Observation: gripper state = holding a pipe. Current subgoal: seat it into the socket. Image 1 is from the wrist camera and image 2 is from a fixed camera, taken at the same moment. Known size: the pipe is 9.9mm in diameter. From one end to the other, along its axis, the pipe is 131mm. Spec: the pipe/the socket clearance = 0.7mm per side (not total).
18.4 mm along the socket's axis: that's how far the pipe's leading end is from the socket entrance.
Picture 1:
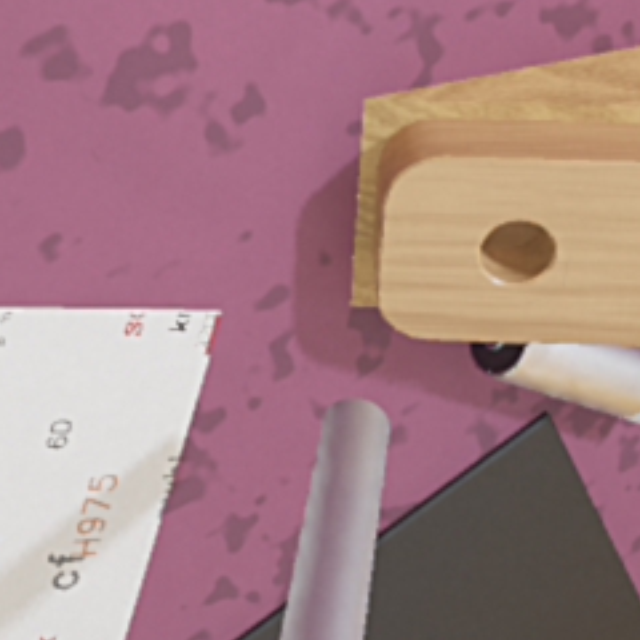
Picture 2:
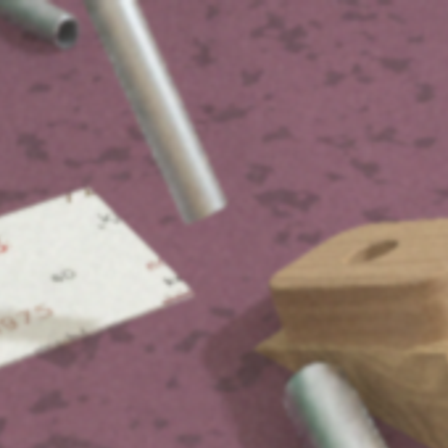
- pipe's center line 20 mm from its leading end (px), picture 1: (340, 518)
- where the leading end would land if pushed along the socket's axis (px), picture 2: (234, 293)

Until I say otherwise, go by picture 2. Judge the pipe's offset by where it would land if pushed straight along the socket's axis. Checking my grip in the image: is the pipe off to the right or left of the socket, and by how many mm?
Left, 30 mm

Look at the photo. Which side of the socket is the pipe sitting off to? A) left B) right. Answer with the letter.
A
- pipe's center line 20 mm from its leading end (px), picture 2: (165, 123)
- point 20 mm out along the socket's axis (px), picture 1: (537, 330)
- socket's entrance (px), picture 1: (517, 253)
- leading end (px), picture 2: (206, 213)

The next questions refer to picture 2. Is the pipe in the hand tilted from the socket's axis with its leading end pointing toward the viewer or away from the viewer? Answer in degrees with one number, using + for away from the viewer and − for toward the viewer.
-6

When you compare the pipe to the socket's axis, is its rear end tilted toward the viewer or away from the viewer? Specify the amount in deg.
6° away
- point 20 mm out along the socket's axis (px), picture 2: (343, 160)
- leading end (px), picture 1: (355, 424)
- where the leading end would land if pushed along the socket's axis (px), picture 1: (351, 350)

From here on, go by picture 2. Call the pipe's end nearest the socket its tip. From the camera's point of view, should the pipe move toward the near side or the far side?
Toward the near side.

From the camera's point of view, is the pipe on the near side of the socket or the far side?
The far side.
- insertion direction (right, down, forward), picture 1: [0.05, -0.47, 0.88]
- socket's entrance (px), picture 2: (370, 251)
